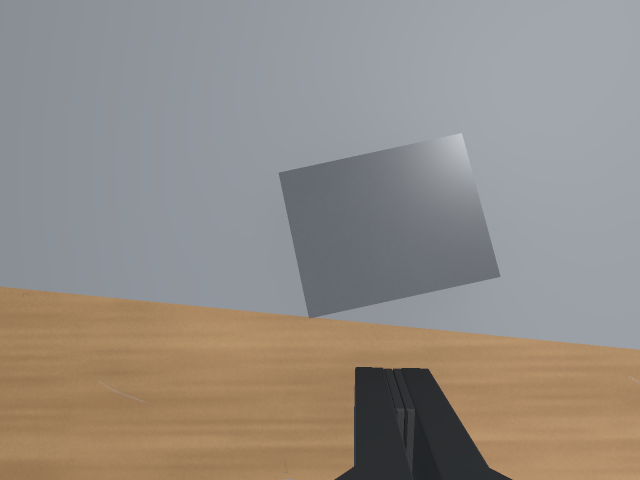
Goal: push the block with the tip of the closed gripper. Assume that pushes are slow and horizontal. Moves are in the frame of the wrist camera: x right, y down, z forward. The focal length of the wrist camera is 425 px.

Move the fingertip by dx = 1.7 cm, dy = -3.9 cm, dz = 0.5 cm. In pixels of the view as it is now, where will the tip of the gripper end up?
(451, 247)

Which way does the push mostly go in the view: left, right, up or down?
up

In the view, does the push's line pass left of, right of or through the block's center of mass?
Right of it

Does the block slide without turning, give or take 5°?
No
